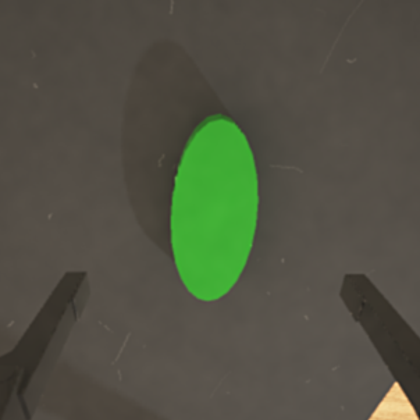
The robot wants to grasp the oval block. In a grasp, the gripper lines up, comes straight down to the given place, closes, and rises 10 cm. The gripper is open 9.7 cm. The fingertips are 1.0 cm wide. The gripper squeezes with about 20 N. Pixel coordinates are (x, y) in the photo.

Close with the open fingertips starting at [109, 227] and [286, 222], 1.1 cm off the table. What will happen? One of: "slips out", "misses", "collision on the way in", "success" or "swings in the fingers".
success
